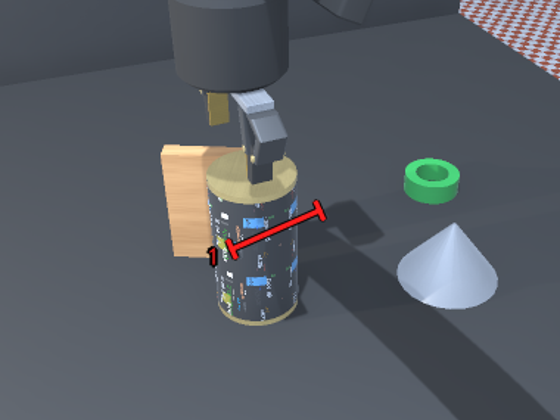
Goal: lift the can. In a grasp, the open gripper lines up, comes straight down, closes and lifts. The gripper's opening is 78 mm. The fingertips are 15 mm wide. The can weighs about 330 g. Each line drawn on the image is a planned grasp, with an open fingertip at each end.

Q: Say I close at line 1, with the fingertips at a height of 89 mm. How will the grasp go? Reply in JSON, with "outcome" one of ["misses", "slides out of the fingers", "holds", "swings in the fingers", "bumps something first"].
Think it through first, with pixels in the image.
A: Open fingertips: (231, 249) and (319, 210)
Way in: clear.
The fingers overlap it by 33 mm from their tips.
They meet a corner or a slope.
That's too steep for friction to hold.
Answer: {"outcome": "slides out of the fingers"}
